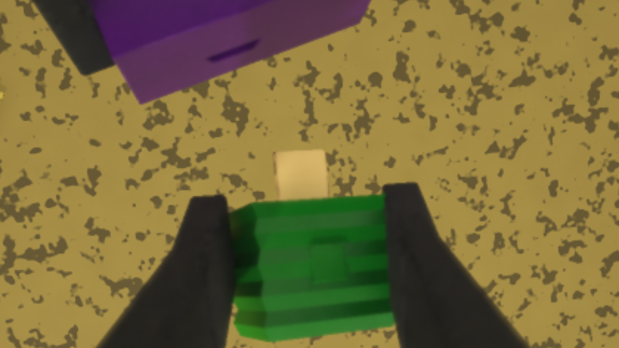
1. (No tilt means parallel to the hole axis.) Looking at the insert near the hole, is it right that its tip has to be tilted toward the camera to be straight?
Yes
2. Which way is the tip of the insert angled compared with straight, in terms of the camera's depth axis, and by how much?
Away from the camera, 2°
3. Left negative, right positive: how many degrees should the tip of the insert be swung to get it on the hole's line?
-16°
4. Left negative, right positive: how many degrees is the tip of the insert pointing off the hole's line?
16°
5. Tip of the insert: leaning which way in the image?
Right
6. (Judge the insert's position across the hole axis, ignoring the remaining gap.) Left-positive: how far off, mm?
-4 mm
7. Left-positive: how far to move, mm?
4 mm
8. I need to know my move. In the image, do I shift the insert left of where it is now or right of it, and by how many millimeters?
Left of it, 4 mm
